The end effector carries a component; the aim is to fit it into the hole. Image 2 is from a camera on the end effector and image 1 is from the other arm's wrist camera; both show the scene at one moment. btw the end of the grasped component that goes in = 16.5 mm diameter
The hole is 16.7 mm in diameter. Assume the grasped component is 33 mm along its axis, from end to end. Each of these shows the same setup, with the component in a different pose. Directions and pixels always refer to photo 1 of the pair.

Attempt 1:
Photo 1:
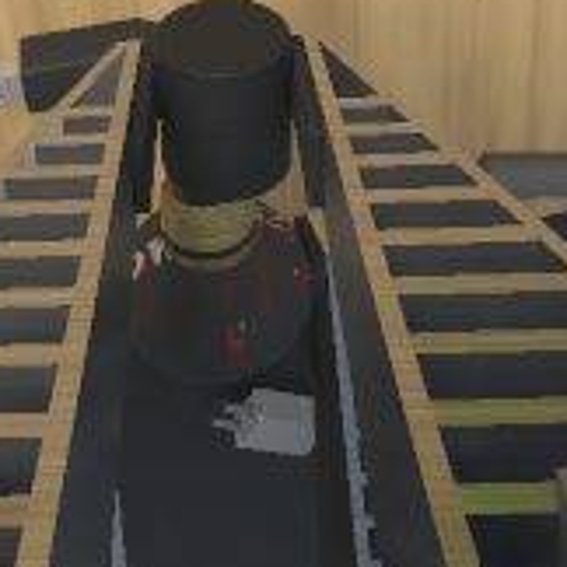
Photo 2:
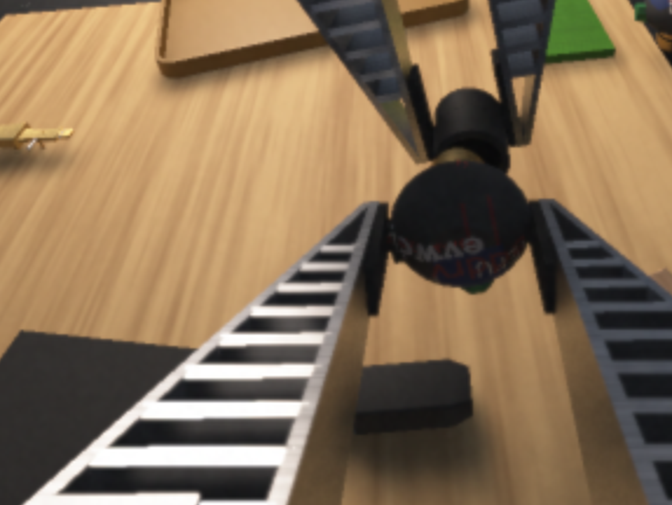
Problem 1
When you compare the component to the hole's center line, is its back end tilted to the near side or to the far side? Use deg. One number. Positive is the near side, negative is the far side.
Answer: 0
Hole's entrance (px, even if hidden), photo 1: (226, 155)
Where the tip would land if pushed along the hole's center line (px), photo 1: (204, 163)

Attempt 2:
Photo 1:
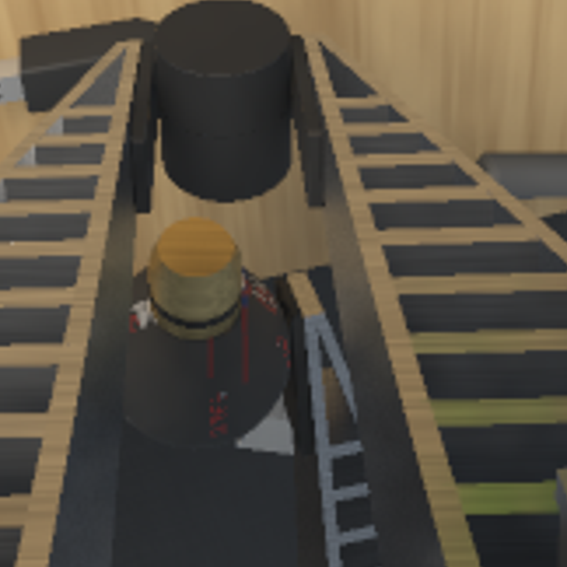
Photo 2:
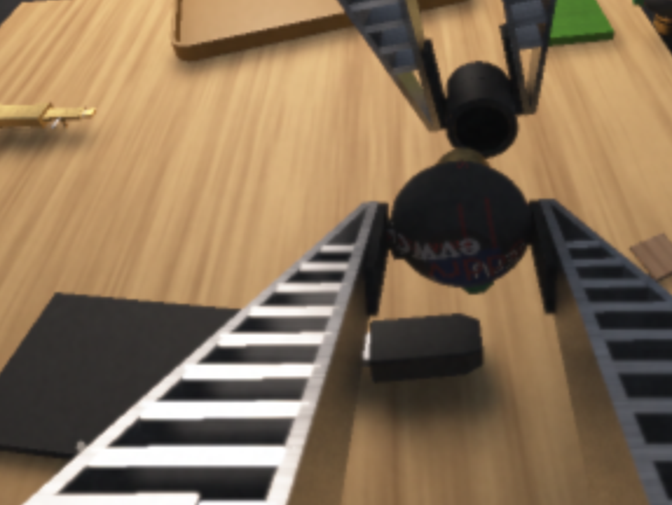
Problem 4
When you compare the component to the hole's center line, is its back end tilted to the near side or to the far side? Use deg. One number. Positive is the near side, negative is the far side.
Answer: 0
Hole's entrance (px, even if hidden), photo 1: (226, 155)
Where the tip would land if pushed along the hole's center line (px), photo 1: (190, 162)

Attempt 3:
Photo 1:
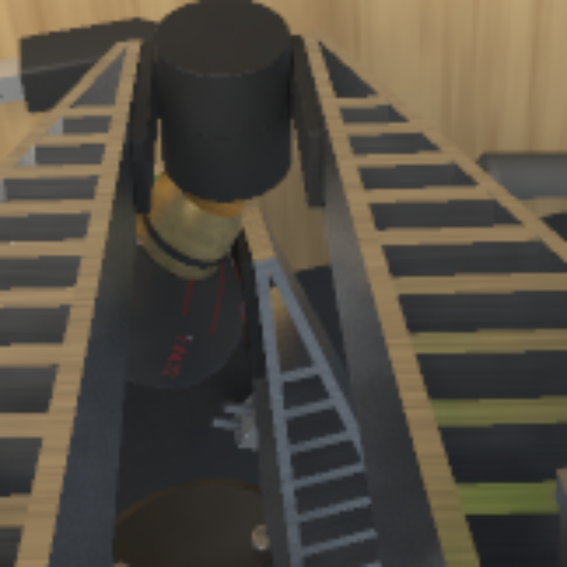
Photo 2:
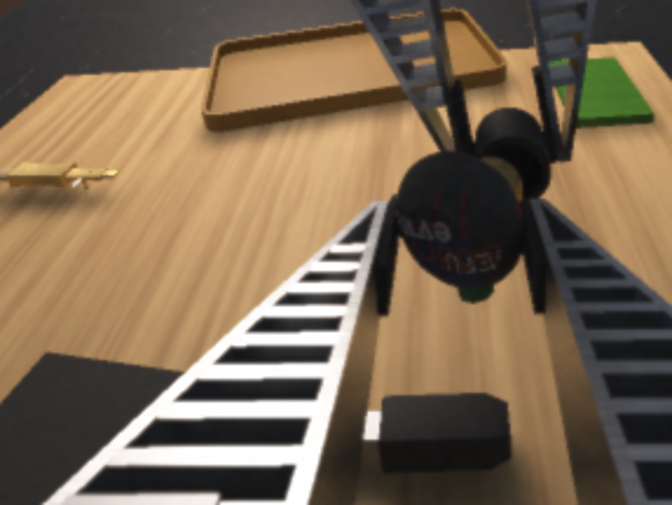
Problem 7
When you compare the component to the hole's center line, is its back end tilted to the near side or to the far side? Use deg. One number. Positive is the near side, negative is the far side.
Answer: 3
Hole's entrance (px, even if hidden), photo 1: (226, 155)
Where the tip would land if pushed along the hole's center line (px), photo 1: (207, 160)
